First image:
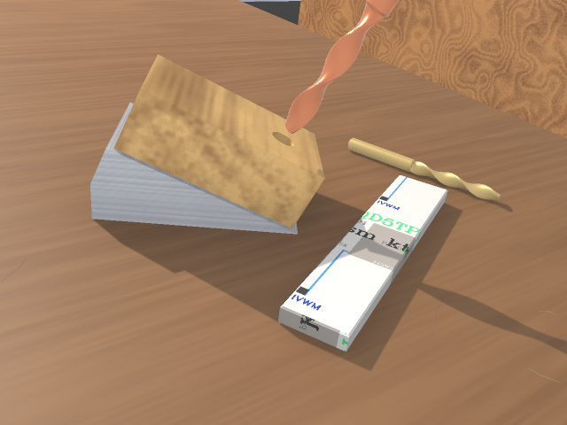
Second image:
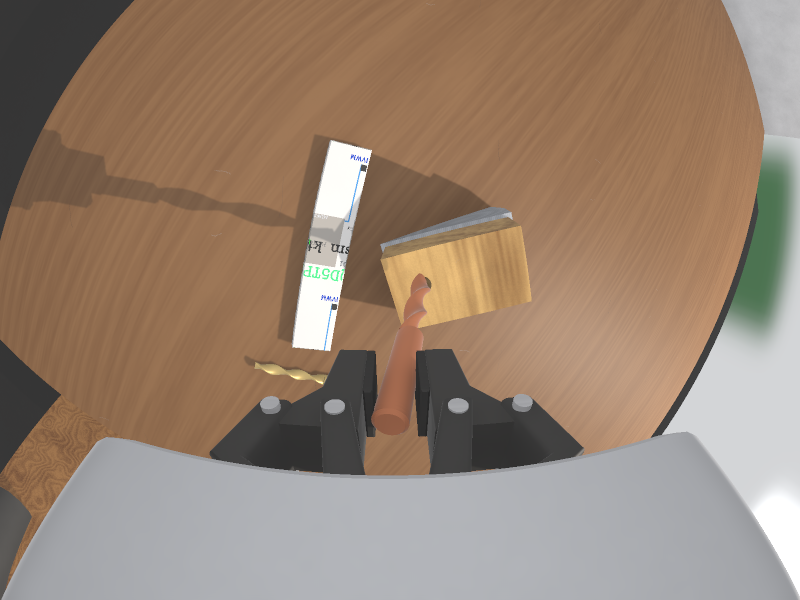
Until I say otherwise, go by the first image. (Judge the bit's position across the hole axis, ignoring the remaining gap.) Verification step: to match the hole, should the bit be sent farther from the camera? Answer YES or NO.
YES

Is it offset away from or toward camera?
Toward

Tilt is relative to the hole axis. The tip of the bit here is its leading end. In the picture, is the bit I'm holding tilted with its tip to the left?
Yes
